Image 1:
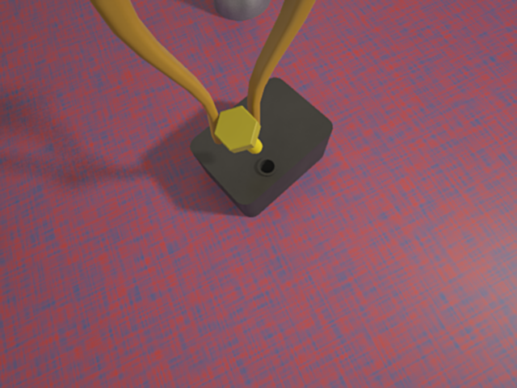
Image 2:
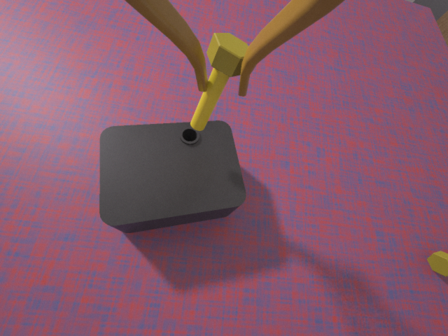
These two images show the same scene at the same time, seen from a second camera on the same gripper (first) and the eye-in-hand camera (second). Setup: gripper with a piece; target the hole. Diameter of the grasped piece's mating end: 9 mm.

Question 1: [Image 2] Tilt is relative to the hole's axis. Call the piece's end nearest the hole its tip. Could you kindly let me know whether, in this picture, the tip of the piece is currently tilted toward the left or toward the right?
The tip is tilted toward the left.

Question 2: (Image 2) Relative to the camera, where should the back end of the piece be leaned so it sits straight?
Toward the camera

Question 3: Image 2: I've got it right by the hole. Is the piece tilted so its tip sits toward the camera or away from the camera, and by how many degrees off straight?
Tip toward the camera, 14°

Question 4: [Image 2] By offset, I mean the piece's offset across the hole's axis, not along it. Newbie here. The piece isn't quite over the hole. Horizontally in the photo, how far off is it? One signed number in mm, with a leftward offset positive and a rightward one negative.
-4.2 mm

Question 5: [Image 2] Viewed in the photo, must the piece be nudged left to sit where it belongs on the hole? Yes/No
Yes

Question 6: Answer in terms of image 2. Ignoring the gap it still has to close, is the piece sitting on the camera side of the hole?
Yes
